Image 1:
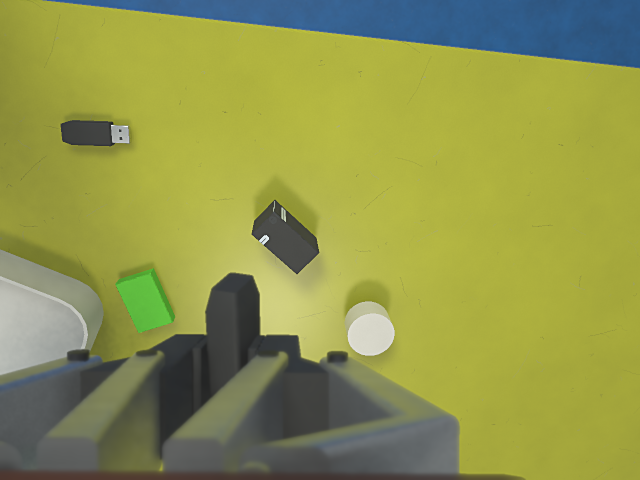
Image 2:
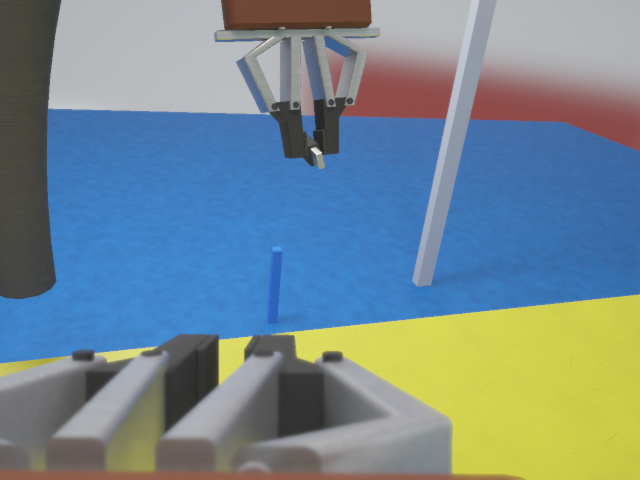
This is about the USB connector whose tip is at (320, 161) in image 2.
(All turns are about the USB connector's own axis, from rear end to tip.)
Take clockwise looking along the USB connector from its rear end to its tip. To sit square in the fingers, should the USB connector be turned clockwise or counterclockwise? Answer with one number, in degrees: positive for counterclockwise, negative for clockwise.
15
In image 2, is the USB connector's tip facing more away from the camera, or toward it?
Toward
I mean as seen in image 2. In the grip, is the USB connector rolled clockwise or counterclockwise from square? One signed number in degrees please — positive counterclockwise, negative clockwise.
15
